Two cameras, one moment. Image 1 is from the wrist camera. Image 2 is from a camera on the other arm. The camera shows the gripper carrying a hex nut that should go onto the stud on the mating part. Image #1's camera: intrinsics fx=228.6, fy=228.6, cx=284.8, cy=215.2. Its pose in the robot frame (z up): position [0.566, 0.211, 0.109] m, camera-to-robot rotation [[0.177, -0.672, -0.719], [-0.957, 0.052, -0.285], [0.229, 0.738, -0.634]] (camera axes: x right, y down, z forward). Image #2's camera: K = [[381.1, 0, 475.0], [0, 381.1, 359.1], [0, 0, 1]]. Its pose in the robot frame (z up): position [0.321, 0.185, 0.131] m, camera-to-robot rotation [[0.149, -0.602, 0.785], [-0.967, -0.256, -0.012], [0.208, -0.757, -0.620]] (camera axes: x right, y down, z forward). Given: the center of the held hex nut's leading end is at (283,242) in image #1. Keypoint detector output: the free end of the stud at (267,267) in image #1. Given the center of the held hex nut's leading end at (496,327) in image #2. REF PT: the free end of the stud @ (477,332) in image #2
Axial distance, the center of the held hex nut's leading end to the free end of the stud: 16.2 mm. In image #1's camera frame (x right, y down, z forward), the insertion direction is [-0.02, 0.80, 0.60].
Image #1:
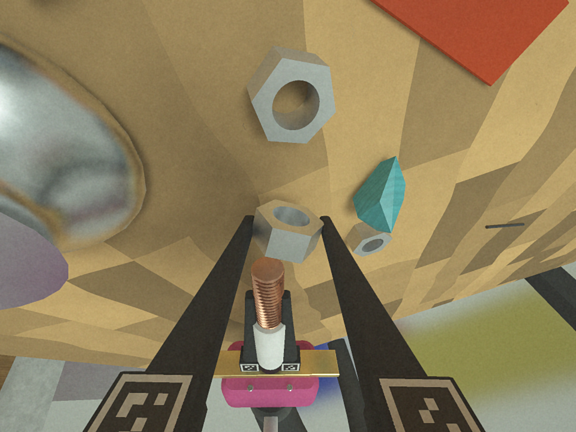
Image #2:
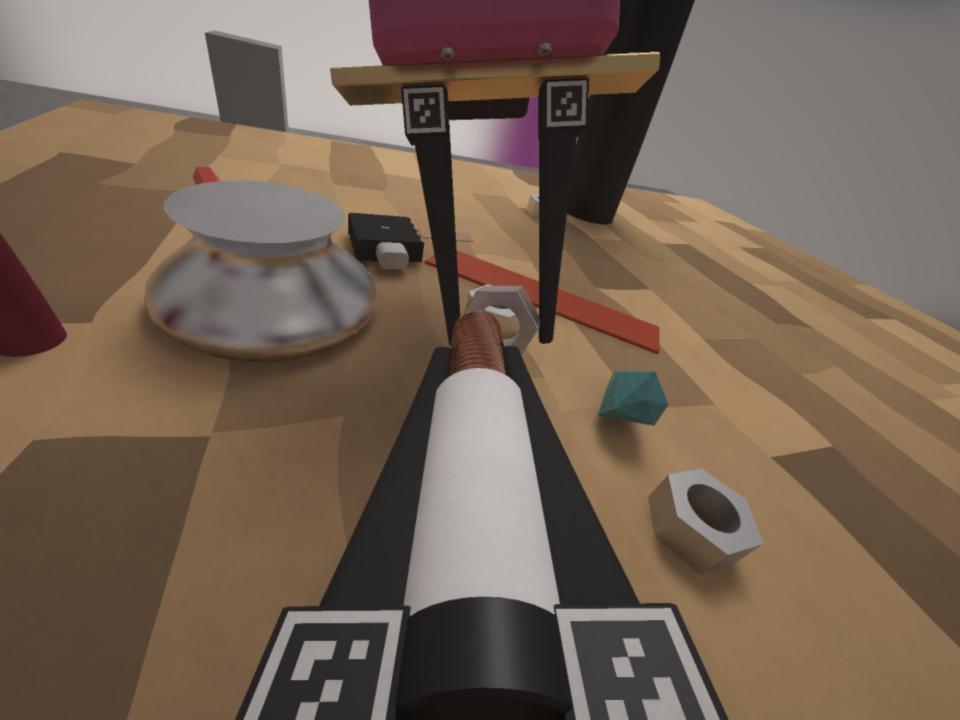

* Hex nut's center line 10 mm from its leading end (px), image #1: (287,227)
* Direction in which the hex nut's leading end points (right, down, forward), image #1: [-0.25, 0.86, 0.45]
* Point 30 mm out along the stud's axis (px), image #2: (476,307)
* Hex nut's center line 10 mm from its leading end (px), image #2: (500,322)
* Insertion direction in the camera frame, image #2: [0.00, 0.46, -0.89]
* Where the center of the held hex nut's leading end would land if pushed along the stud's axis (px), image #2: (499,342)
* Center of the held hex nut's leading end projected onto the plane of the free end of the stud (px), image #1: (282,261)
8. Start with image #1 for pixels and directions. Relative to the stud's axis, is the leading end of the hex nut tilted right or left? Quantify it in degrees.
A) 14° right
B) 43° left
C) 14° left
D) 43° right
C
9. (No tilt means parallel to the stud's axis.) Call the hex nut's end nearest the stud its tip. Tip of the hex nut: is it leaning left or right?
Left.
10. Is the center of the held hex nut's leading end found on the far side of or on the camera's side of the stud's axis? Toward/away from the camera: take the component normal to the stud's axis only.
Far side
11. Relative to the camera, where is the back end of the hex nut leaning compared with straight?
Away from the camera
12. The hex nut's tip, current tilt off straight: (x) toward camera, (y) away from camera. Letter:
x
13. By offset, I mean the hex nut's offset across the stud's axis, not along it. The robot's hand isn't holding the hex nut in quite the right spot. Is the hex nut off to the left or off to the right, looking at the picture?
It's off to the right.
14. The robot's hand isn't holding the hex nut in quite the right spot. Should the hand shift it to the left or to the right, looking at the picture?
It should shift it to the left.
